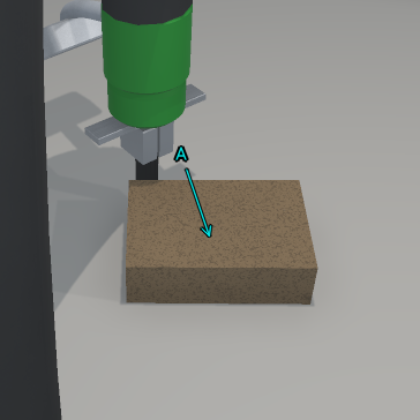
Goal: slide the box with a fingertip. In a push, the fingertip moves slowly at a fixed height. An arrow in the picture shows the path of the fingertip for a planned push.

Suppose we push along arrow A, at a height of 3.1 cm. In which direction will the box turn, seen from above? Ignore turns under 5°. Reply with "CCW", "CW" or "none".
CCW
